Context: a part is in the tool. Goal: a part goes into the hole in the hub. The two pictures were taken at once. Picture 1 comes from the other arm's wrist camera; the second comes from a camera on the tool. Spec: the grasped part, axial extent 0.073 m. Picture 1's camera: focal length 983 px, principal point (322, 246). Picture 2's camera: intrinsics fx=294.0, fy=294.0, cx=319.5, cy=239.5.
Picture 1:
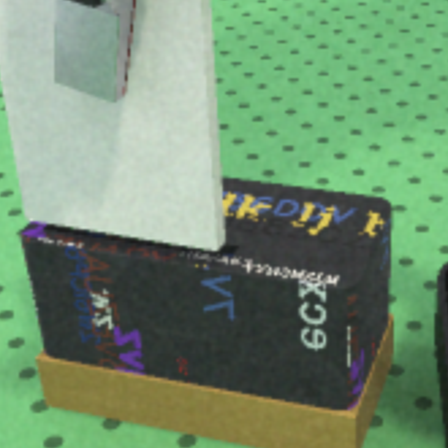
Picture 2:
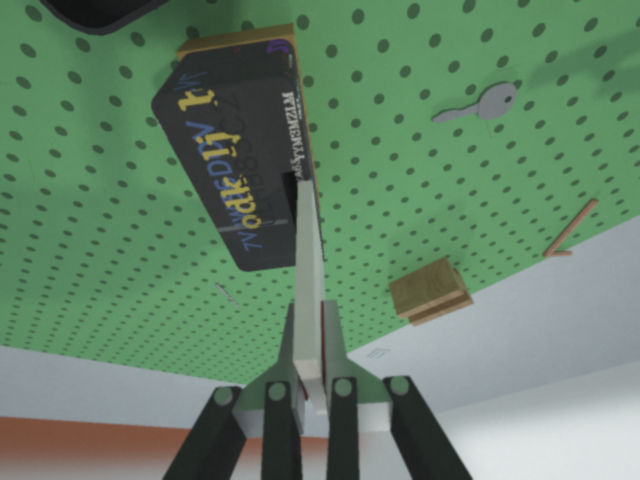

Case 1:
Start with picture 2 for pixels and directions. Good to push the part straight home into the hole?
No. Swing the part's back end 2° right, pivoting on its leading end. Shift the part 6.5 mm left. Then push it straight in.
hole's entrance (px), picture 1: (139, 237)
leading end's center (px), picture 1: (123, 230)
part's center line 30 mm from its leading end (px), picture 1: (111, 133)
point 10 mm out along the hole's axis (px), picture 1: (135, 208)
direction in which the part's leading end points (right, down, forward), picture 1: [0.00, 0.86, 0.51]
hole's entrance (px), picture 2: (299, 221)
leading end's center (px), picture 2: (312, 230)
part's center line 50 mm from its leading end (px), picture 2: (314, 326)
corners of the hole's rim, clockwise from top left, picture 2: (280, 173), (294, 171), (313, 257), (302, 259)
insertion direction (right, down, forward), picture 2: [-0.07, -0.74, 0.67]
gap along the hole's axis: 6.1 mm
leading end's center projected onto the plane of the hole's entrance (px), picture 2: (312, 221)
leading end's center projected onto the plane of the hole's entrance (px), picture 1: (126, 248)

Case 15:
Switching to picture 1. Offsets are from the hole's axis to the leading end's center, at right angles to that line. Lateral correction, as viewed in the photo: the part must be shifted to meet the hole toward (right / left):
Right

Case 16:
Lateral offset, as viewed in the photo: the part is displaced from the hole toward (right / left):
Left
